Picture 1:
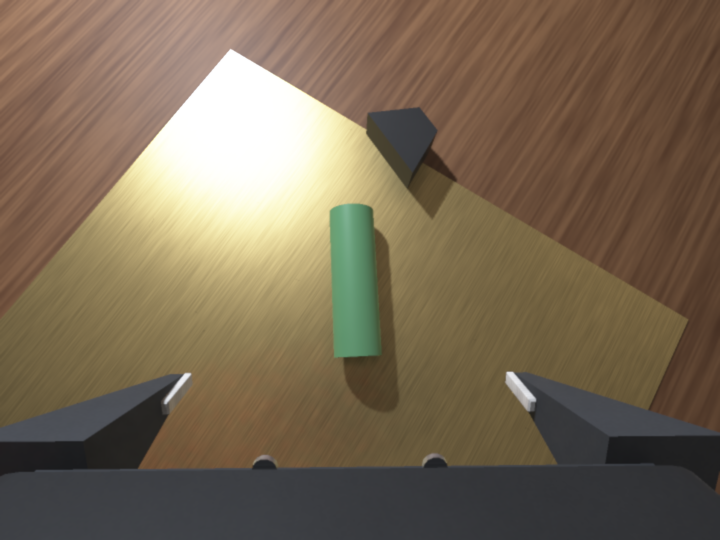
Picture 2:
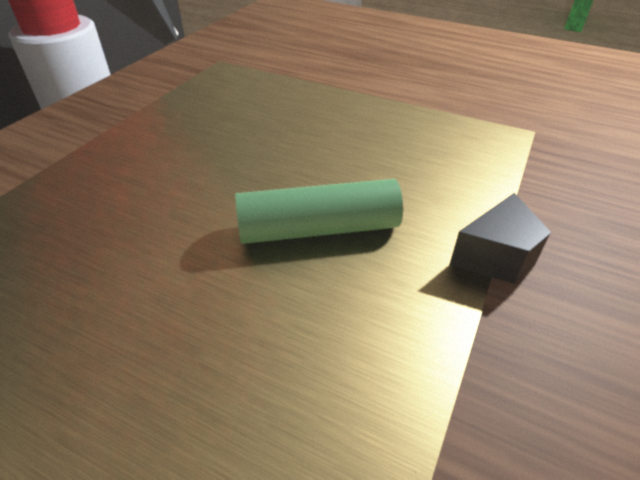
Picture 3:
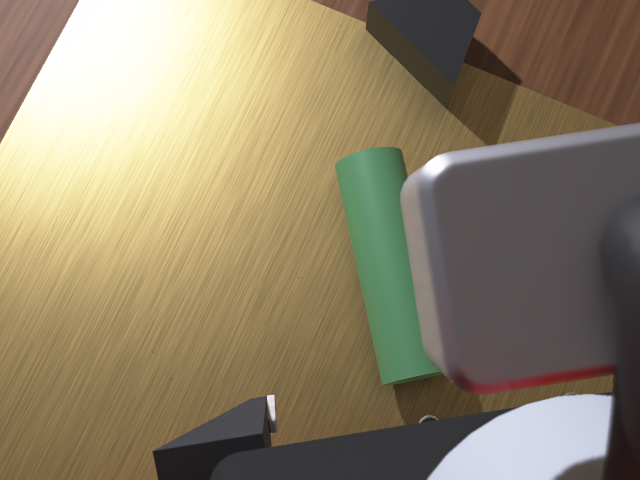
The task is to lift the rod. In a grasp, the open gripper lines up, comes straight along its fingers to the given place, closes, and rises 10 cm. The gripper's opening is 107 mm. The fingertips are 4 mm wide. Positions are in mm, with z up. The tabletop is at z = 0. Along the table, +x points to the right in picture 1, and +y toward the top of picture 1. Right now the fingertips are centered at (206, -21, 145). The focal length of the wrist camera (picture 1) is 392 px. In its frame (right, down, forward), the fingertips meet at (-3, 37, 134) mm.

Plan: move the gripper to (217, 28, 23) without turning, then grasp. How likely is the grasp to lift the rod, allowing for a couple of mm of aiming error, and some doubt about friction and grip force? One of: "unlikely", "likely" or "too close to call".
too close to call

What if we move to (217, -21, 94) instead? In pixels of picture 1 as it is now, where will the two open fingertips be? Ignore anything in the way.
(258, 373) and (486, 371)

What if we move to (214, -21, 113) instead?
(241, 374) and (494, 373)
